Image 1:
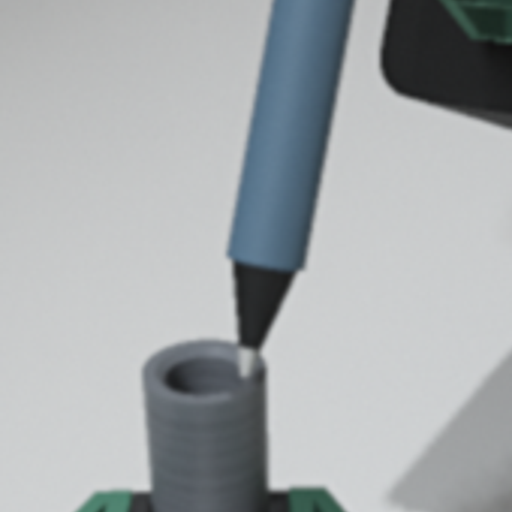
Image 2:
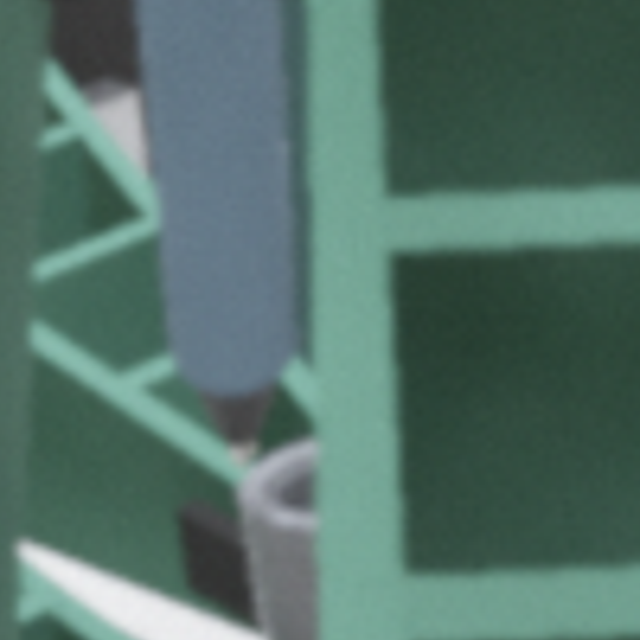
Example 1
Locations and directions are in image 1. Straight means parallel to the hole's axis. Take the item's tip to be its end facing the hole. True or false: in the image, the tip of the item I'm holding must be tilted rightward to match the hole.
True
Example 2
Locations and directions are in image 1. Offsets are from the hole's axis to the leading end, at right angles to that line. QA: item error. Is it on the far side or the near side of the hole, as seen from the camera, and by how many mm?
Near side, 4.5 mm
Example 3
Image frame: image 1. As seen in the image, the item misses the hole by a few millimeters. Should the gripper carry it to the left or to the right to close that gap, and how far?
To the left, 4.0 mm
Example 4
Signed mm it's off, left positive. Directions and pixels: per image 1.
-4.0 mm
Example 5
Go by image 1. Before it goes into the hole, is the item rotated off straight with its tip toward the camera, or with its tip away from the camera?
It's rotated with its tip toward the camera.
